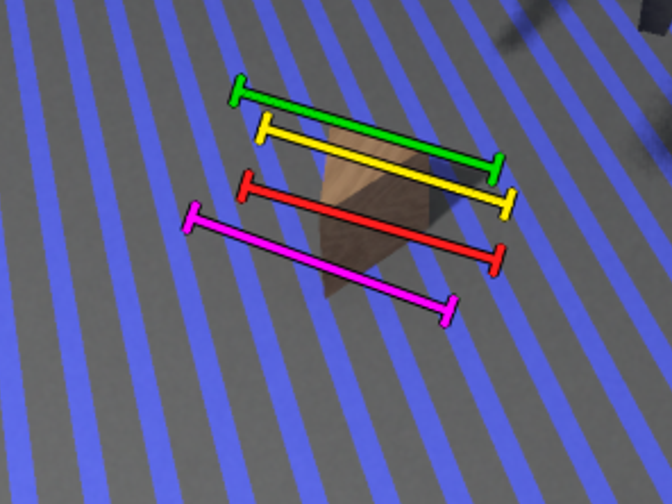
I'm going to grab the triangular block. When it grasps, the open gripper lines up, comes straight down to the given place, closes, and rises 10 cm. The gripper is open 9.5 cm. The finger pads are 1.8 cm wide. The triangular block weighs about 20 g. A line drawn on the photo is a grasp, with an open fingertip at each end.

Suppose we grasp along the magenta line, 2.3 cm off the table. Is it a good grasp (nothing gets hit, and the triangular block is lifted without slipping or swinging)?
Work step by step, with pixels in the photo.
Open fingertips: (191, 217) and (449, 311)
Way in: clear.
The fingers overlap it by 1.7 cm from their tips.
Width at the pads: 0.3 cm
Once gripped, the pads press on it about 20° from head-on.
Weight: about 20 g
Center of mass: (362, 200), 2.8 cm horizontally from the middle of where it's gripped
The pads can hold that.
Answer: Yes.
